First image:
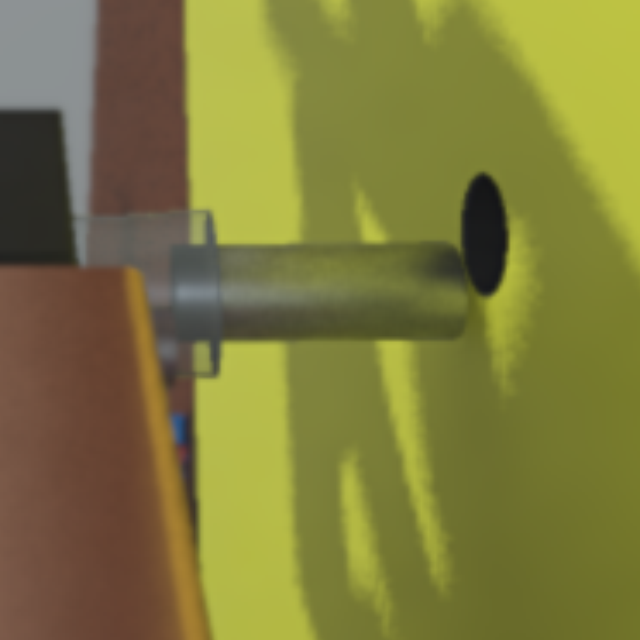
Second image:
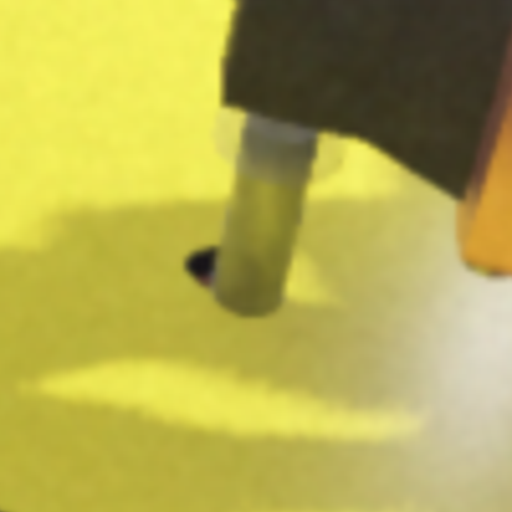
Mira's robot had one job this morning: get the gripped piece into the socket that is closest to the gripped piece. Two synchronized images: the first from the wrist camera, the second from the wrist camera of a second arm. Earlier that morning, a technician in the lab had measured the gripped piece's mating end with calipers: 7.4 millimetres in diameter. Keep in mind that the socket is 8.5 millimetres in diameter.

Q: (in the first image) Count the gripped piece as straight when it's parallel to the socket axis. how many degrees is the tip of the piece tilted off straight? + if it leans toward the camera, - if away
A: +5°

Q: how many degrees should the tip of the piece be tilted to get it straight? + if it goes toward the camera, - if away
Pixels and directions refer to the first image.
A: -5°

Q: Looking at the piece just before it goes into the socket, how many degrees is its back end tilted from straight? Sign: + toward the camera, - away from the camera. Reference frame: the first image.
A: -5°

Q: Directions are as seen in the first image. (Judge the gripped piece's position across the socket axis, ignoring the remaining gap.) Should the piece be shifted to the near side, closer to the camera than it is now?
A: Yes

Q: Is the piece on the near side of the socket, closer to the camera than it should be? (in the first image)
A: No

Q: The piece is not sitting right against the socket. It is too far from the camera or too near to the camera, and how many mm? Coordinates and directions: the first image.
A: Too far from the camera, by 4.1 mm.

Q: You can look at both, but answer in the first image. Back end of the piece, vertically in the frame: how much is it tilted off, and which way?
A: 2°, down

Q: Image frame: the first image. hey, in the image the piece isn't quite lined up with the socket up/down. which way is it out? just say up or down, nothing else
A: down

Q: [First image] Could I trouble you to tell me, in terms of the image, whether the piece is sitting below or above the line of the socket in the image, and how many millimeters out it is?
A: Below, 4.2 mm

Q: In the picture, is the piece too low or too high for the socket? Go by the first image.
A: It's too low in the picture.
